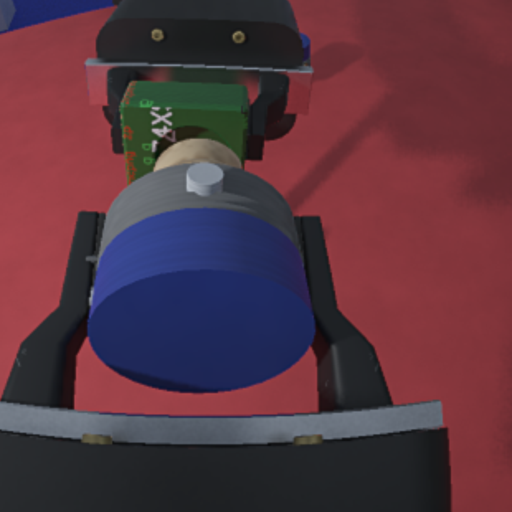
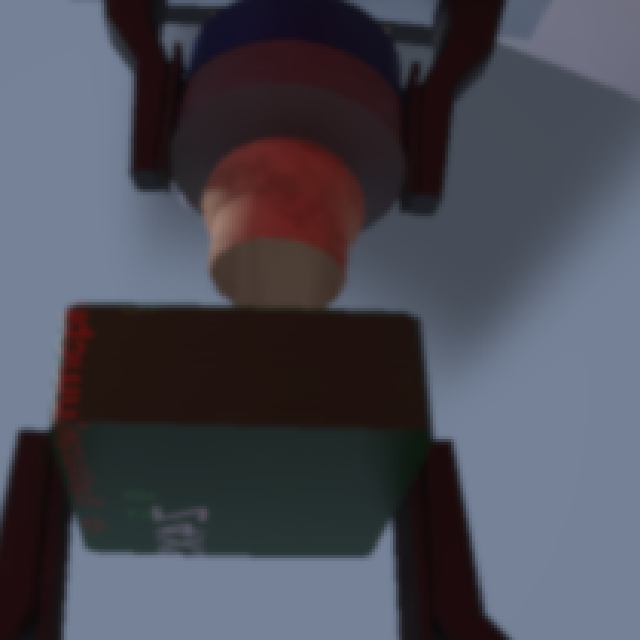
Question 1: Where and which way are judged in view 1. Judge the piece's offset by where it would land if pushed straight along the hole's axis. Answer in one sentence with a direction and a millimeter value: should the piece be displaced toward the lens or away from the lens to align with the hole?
It should be displaced 18.5 mm away from the lens.
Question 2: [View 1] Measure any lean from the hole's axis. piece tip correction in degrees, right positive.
6
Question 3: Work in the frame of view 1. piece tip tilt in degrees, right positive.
-6
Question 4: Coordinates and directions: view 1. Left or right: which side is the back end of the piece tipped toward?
Right
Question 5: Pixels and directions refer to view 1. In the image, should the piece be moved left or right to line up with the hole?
Left
